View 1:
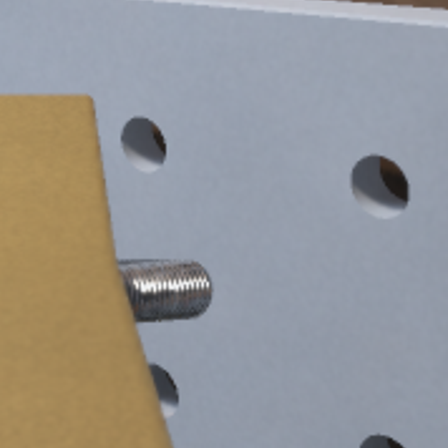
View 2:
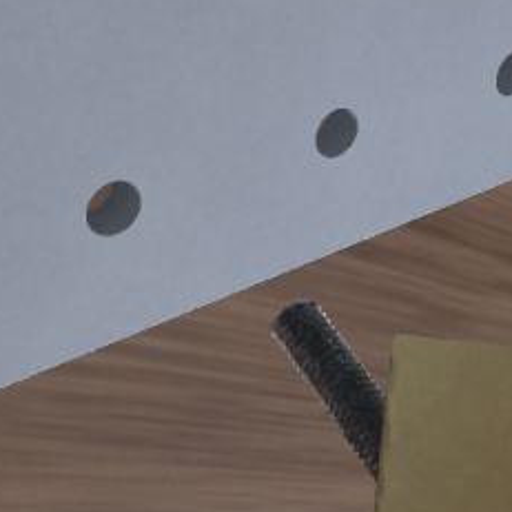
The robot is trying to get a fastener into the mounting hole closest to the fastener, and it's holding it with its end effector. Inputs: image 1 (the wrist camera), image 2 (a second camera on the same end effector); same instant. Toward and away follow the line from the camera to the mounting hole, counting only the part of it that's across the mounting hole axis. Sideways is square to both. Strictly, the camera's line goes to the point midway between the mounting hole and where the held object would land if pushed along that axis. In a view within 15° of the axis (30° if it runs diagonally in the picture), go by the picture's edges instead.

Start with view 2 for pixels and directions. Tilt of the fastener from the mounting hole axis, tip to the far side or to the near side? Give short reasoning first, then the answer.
If it were straight, the fastener would be seen about 49° from end-on
It's seen about 62° from end-on
Its rear end leans 62 - 49 = 13° to the far side, so its tip points to the near side
=> near side
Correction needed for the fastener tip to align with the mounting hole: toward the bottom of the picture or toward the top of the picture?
down
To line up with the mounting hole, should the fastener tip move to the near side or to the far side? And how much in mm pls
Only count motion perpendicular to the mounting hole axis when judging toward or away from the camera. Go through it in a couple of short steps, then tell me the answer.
View 2: tip at (292, 316), mounting hole at (113, 208)
View 1: tip at (189, 288), mounting hole at (379, 186)
Let g be the gap along the axis, d the offset away from view 2's camera, and s the offset downward in view 2
s ≈ -2.8 mm
In view 2 it looks 18.1 mm out along the axis: 0.64 g + 0.77 d + 0.01 s = 18.1
In view 1 it looks 0.0 mm across the axis (down is positive): -1.0 d - 0.07 s = 0.0
Solving: g = 28.1 mm, d = 0.2 mm
=> near side, 0.2 mm
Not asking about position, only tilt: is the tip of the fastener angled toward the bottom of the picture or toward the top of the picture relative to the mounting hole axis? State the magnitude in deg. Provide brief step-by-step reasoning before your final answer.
Tip at (292, 316)
10 mm back along its center line: (352, 399)
If it were straight, that would be at (361, 371)
The difference has a component of 27.1 px toward the bottom of the picture
At about 11.79 px/mm, that's 27.1 / 11.79 = 2.3 mm
Its rear end leans asin(2.3 / 10) = 13° that way, so its tip points toward the top of the picture
=> up, 13°
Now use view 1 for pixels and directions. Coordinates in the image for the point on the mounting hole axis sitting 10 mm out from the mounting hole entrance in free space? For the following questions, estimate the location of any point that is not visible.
(325, 215)
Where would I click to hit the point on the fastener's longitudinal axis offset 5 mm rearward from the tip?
(156, 290)
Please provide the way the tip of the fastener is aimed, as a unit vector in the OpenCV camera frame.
[0.63, 0.15, 0.76]
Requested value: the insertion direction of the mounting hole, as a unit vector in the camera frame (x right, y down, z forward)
[0.68, -0.15, 0.72]
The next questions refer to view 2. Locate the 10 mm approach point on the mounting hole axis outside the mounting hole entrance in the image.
(164, 250)
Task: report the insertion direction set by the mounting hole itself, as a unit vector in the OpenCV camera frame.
[-0.66, -0.43, 0.62]
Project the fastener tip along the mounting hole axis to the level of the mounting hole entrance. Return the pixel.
(132, 189)
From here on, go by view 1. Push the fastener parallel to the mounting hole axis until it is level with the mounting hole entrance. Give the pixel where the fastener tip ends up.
(358, 198)
